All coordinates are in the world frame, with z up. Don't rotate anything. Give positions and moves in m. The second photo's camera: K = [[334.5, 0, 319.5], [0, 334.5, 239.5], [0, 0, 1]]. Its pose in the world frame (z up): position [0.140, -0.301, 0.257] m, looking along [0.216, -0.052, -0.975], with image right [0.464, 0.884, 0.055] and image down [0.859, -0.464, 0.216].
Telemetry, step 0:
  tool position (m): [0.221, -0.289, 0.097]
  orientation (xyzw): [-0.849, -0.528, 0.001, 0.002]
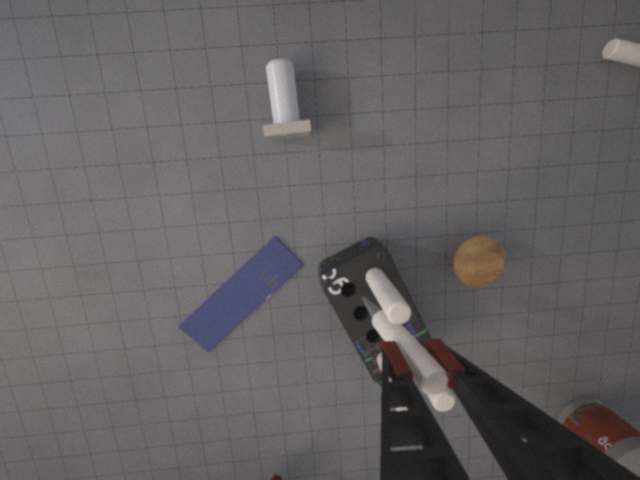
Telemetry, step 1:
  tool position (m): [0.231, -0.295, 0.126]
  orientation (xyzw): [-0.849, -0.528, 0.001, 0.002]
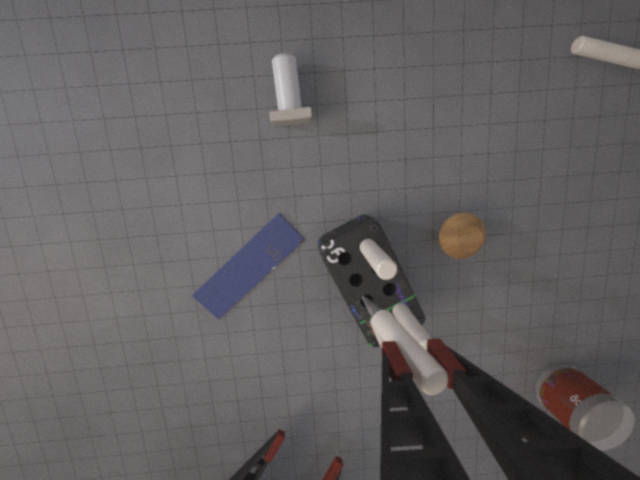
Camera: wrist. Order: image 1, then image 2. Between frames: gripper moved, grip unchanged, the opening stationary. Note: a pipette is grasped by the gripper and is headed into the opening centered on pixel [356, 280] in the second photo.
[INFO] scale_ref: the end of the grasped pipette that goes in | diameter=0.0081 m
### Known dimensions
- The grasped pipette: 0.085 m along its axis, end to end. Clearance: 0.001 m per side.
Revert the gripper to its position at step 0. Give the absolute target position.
[0.221, -0.289, 0.097]
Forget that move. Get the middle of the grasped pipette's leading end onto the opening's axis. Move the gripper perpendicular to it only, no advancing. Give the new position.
[0.232, -0.294, 0.126]
